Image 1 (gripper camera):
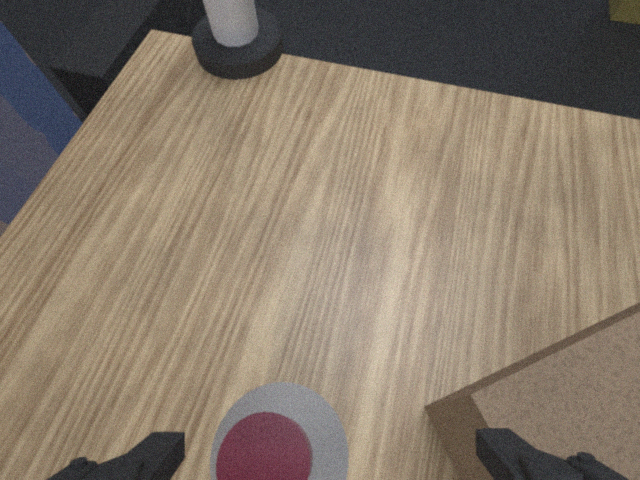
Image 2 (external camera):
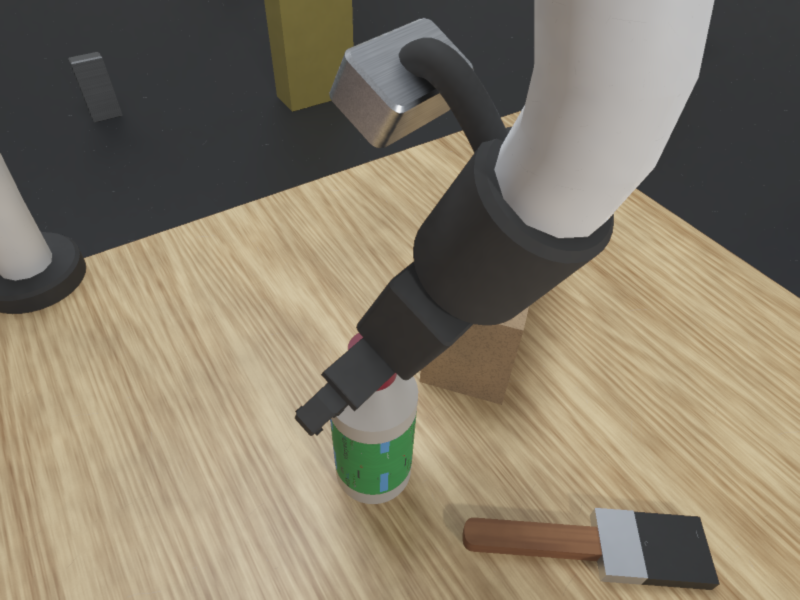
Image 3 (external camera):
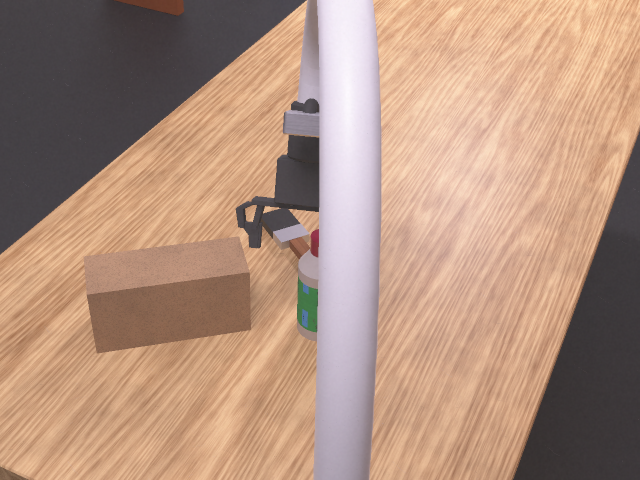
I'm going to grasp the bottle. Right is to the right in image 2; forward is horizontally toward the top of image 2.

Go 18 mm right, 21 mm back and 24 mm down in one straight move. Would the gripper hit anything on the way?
No.
